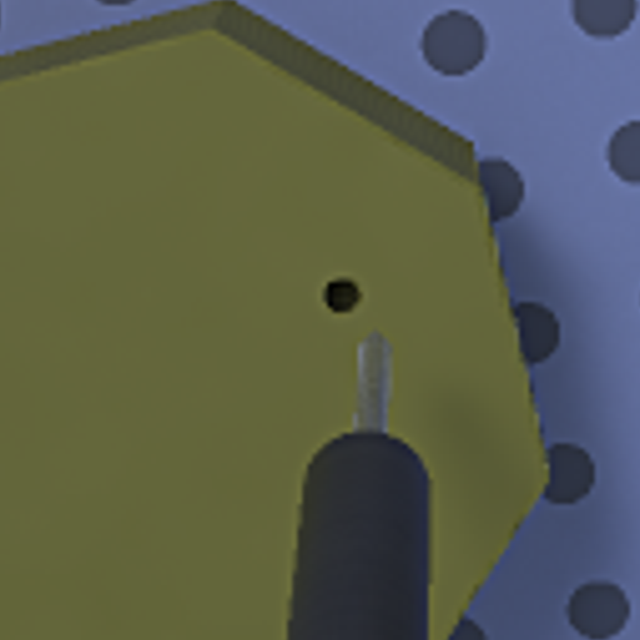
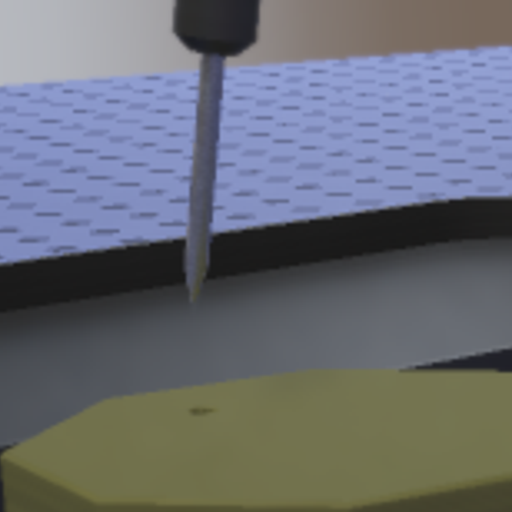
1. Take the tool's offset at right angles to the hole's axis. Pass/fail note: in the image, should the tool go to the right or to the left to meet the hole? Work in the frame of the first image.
To the left
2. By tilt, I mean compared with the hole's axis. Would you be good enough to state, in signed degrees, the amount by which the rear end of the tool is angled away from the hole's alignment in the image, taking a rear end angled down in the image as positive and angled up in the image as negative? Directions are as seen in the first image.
+9°
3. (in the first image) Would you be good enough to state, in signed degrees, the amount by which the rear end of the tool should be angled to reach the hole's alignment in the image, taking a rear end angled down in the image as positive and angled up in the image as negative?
-9°
